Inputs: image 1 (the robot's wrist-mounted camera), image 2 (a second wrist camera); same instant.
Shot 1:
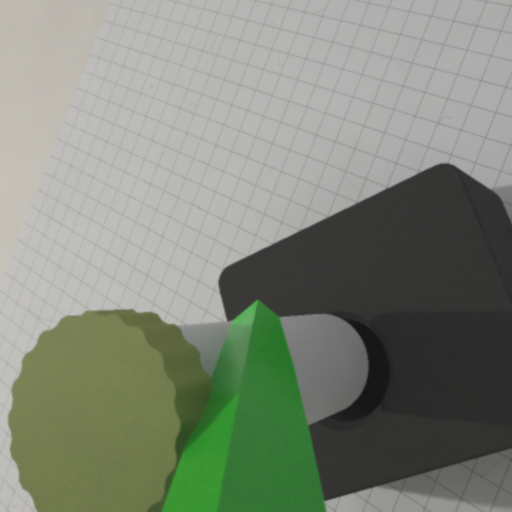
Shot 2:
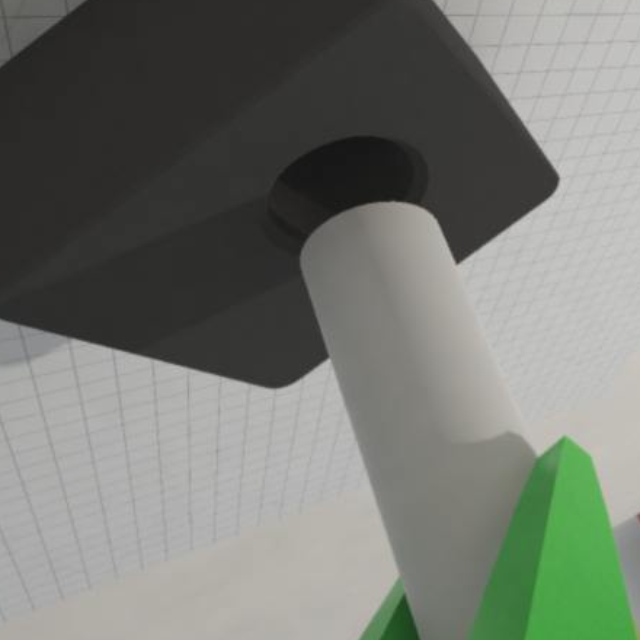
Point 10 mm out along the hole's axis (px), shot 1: (322, 371)
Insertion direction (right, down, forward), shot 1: [0.50, 0.18, 0.85]
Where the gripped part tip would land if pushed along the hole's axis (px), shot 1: (341, 361)
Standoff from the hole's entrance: 0.96 cm
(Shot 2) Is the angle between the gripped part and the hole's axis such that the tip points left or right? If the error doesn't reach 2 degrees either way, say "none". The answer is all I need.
Right
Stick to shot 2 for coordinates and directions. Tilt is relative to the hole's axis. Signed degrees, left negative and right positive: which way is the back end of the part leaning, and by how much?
-6.0°
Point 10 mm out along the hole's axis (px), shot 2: (370, 240)
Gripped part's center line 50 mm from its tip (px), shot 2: (465, 494)
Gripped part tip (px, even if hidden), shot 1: (323, 362)
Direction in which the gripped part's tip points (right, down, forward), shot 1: [0.40, 0.13, 0.90]
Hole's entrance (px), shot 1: (340, 369)
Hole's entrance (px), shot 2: (348, 199)
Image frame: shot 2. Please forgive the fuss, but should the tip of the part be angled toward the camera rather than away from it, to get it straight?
Yes
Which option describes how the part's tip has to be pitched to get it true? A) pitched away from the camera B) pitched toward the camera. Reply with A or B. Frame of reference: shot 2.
B
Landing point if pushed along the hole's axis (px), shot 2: (350, 206)
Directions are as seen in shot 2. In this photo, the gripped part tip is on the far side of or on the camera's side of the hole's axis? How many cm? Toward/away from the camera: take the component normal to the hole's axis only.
Far side, 0.22 cm
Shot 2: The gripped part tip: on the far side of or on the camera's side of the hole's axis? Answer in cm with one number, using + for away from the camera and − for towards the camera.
0.22
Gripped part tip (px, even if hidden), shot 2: (371, 245)
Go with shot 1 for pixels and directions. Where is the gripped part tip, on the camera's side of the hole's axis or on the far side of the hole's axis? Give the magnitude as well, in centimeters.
Camera's side, 0.05 cm
